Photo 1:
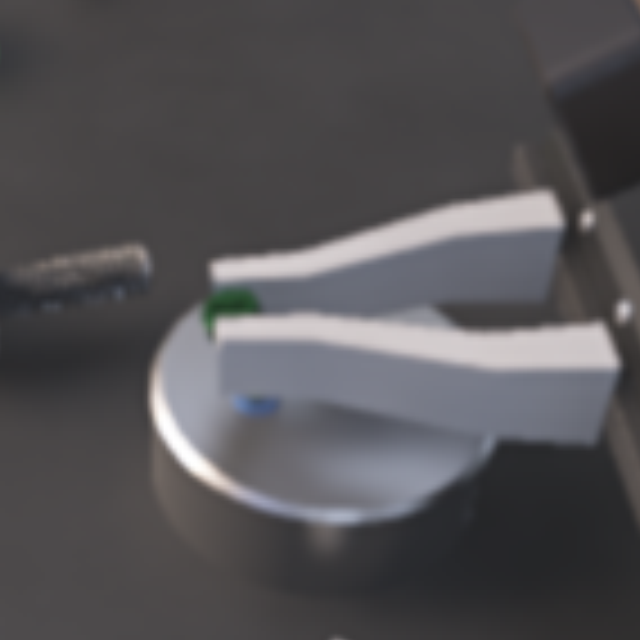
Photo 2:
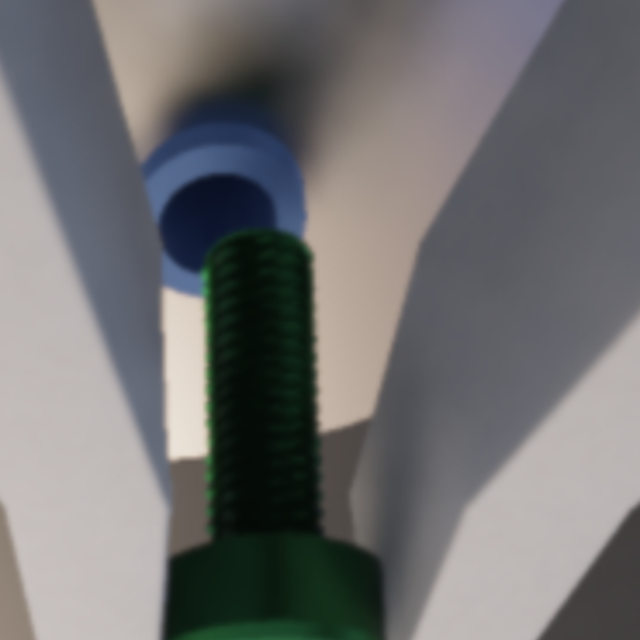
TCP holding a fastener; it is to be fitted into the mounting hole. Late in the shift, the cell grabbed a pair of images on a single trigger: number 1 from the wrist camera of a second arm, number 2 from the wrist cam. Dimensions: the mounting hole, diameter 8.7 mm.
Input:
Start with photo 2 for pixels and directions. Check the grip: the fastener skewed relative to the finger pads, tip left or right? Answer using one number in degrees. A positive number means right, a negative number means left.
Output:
0

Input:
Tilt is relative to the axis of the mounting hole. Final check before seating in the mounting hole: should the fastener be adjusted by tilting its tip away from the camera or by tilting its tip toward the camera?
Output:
It should be adjusted by tilting its tip 18° away from the camera.

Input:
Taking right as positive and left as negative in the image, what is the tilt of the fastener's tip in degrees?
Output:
3°

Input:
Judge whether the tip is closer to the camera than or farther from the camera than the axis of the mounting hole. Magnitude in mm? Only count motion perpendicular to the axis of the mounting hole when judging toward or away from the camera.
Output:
Farther, 0.5 mm
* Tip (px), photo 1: [258, 389]
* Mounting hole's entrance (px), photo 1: [257, 391]
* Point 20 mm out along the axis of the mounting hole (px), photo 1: [262, 336]
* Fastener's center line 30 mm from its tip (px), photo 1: [228, 307]
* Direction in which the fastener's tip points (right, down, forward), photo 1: [0.30, 0.64, 0.70]
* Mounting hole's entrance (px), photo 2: [217, 226]
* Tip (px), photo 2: [257, 259]
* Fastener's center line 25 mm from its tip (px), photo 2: [266, 593]
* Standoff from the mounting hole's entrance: 3.5 mm
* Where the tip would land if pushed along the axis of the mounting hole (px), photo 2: [254, 227]
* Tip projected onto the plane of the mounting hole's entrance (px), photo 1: [258, 399]

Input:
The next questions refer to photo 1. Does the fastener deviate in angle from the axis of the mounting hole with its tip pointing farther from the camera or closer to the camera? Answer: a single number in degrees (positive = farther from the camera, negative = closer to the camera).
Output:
+2

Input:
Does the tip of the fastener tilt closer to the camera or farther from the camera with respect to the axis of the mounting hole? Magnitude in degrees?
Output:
Farther, 2°
